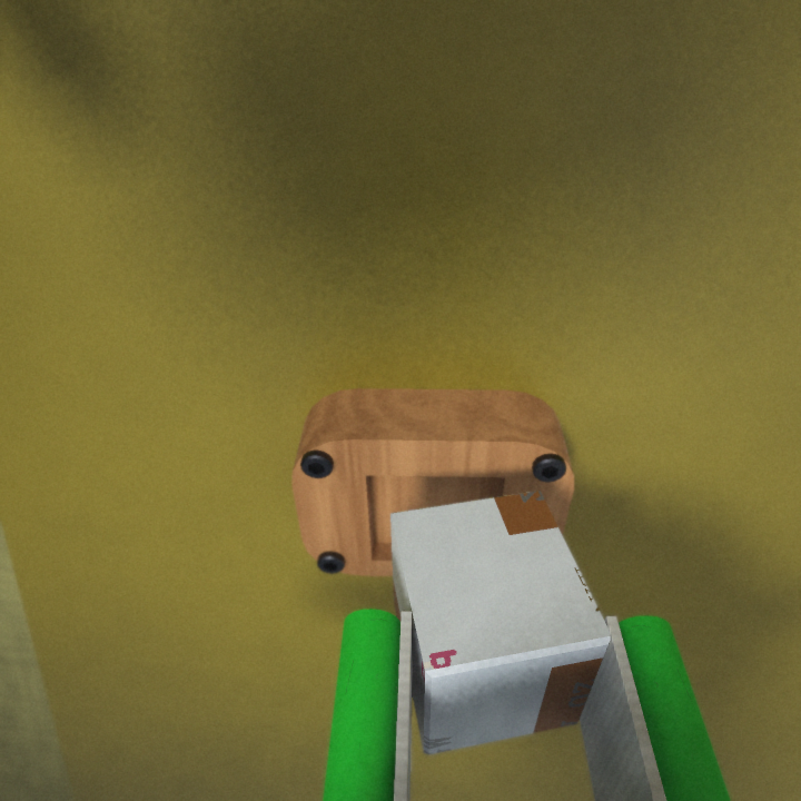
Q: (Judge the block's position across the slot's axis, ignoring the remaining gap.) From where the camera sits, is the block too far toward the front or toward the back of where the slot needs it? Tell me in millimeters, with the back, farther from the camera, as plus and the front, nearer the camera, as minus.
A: -7.9 mm
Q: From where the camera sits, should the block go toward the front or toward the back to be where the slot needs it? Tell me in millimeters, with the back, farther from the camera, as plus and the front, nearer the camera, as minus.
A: +7.9 mm
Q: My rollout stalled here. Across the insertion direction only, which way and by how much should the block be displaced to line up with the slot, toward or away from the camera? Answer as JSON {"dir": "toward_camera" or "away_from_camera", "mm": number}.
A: {"dir": "away_from_camera", "mm": 7.9}
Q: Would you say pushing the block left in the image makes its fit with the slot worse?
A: No
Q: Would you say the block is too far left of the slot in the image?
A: No
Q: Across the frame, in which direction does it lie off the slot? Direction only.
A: right
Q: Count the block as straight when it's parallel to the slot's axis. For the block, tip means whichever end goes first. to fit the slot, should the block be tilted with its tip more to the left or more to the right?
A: right
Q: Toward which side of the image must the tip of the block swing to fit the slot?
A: Right
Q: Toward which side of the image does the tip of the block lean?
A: Left
